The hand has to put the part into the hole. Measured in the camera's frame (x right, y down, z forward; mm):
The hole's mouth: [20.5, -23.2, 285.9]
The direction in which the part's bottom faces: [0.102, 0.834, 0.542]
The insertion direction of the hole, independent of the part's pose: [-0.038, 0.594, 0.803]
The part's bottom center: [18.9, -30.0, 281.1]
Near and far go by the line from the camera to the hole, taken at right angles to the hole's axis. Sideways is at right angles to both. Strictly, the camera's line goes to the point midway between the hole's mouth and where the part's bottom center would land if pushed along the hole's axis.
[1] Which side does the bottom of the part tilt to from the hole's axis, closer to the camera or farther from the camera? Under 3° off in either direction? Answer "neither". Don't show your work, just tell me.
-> Closer
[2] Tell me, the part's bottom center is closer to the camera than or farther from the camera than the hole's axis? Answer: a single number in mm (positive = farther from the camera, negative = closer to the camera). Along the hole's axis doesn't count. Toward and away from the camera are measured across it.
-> 2.4
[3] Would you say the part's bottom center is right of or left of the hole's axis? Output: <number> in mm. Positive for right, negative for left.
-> -2.2
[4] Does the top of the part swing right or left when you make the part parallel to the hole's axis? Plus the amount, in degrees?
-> Right, 10.7°
